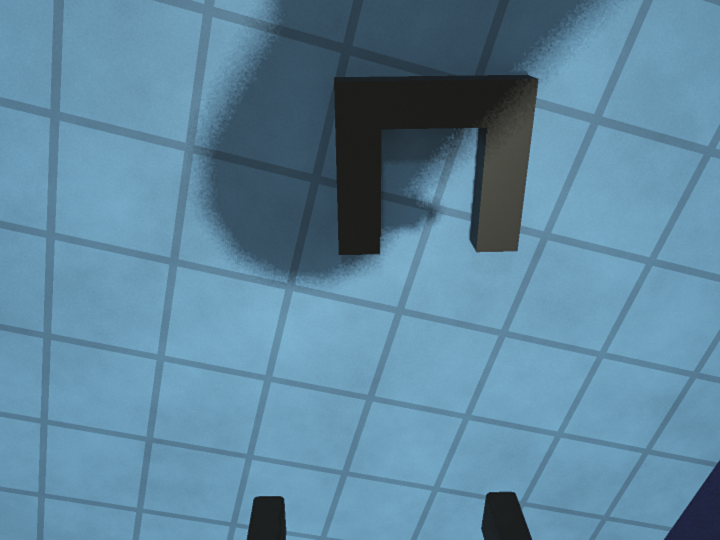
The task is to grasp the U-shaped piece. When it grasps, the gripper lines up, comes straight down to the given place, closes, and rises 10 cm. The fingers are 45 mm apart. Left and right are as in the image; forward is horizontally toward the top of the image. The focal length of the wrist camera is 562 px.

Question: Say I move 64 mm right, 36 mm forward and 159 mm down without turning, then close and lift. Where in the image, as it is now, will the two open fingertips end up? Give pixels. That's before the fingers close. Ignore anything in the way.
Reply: (450, 168) and (546, 168)

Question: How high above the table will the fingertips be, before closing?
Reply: 8 mm

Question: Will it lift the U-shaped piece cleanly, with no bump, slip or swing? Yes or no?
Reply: Yes

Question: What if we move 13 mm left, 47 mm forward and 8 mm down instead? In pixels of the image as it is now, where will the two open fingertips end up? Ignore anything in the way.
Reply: (213, 315) and (434, 313)

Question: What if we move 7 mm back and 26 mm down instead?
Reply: (295, 451) and (458, 448)

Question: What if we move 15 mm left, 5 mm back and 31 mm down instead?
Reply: (242, 436) and (403, 434)

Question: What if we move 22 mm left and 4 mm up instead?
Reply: (186, 529) and (390, 525)
